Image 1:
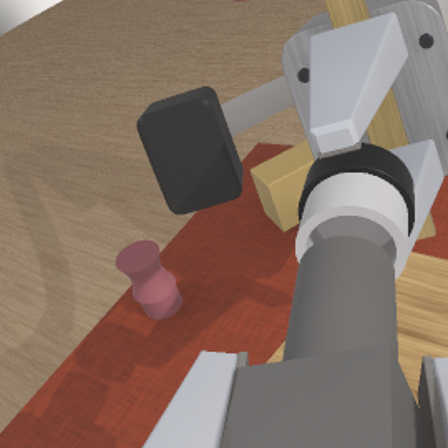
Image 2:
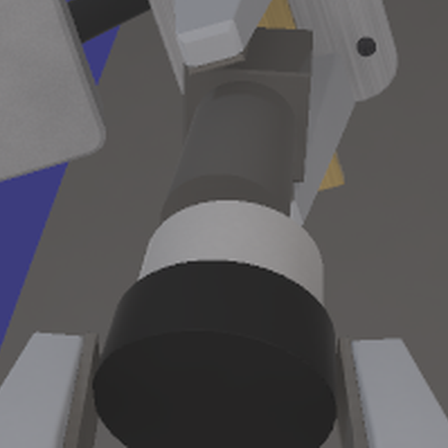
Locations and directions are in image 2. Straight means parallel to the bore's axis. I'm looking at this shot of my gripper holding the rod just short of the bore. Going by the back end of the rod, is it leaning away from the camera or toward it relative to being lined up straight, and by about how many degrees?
Away from the camera, 2°
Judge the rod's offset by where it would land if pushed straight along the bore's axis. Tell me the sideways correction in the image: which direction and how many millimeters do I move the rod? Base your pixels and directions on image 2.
Right, 2.1 mm
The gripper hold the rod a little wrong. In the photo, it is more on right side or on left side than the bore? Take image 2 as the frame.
Left side
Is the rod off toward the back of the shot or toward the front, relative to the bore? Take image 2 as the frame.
Toward the back
